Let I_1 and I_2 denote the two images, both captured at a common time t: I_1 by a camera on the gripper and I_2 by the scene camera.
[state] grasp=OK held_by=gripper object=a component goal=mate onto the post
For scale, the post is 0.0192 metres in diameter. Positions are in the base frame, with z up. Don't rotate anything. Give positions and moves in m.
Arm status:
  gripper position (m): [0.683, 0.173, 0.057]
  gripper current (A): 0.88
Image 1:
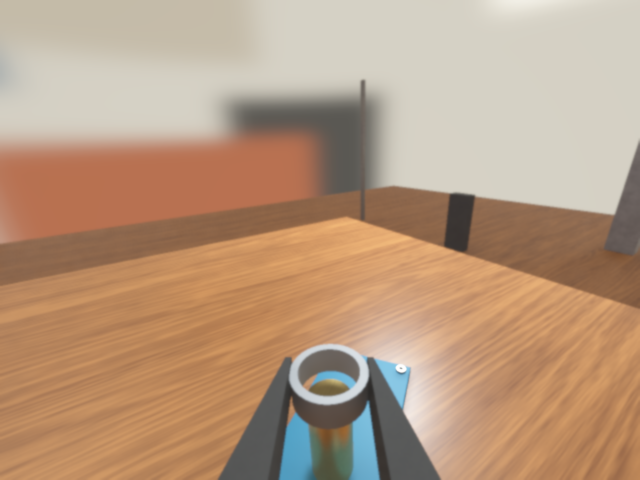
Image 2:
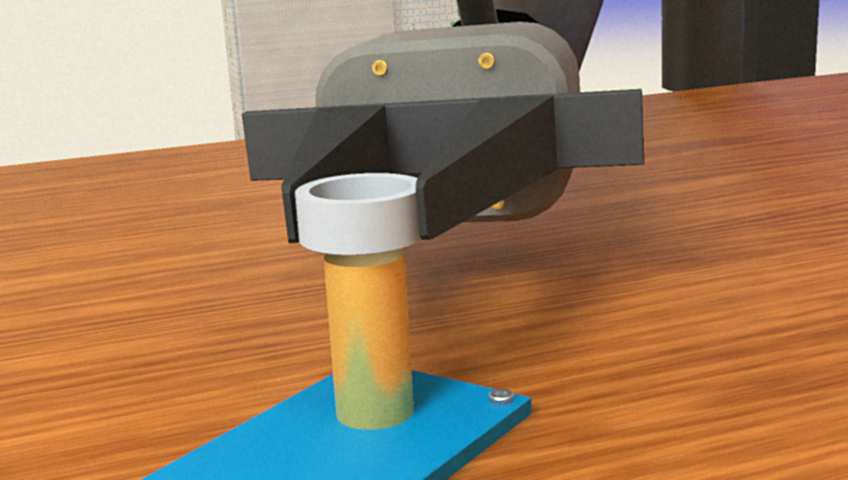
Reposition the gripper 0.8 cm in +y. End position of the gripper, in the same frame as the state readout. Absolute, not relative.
[0.683, 0.181, 0.057]

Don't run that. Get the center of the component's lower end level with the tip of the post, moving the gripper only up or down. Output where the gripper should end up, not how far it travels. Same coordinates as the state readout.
[0.683, 0.173, 0.053]
